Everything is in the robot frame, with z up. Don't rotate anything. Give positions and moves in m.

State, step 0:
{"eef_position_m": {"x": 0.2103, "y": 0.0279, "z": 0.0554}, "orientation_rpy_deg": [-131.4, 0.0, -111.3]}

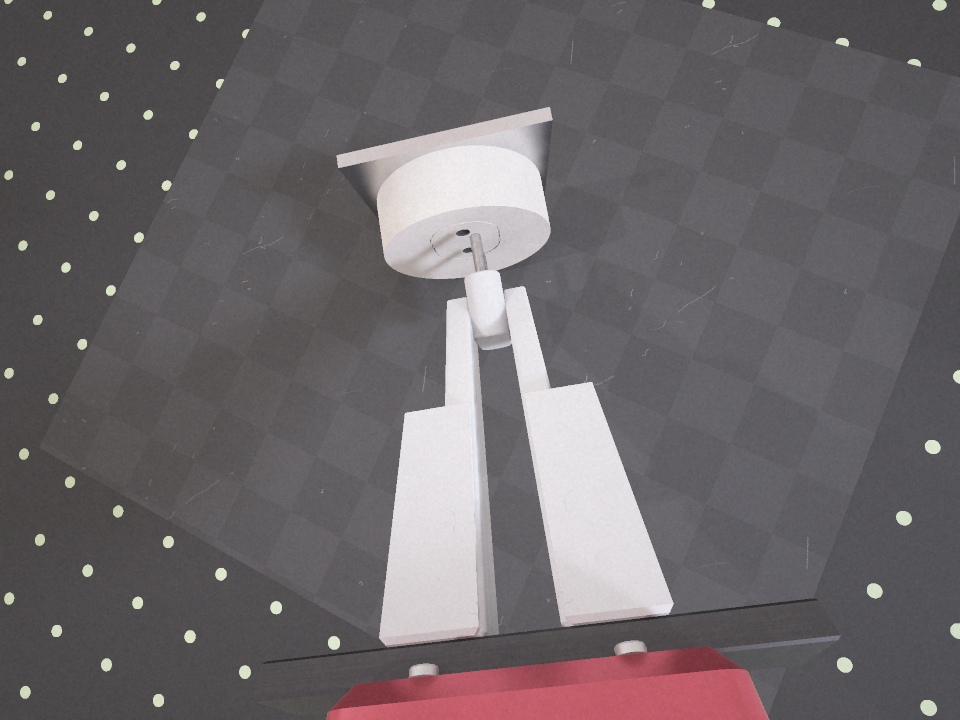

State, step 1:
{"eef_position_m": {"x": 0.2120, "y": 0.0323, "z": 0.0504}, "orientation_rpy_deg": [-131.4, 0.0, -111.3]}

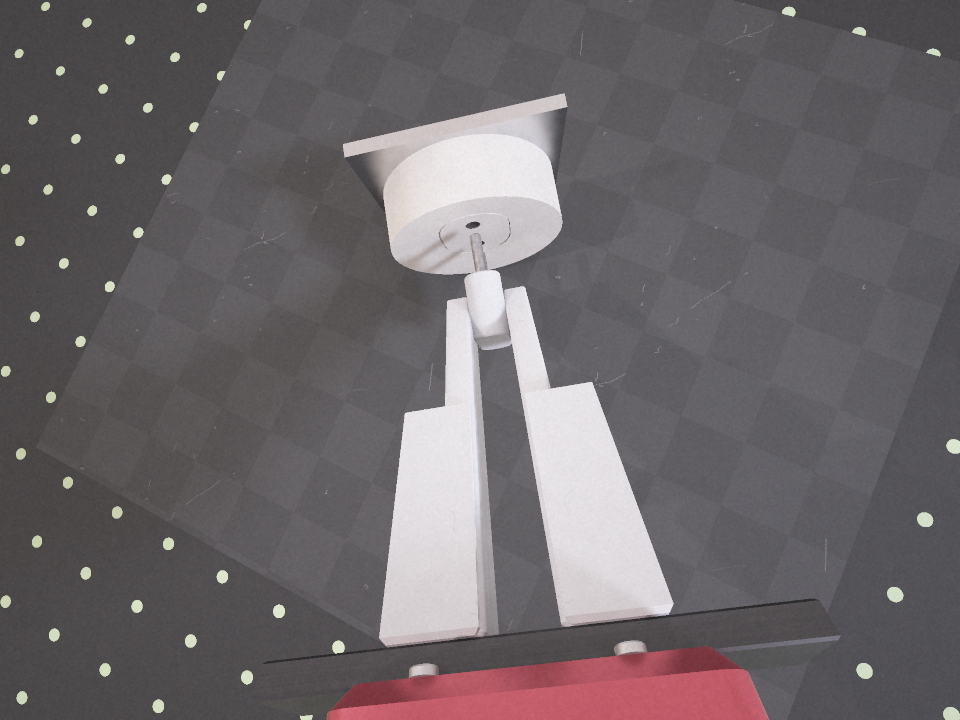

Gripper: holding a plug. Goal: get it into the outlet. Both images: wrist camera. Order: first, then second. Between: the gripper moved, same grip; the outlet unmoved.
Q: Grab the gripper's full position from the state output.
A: {"x": 0.2120, "y": 0.0323, "z": 0.0504}
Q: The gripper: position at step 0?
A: {"x": 0.2103, "y": 0.0279, "z": 0.0554}
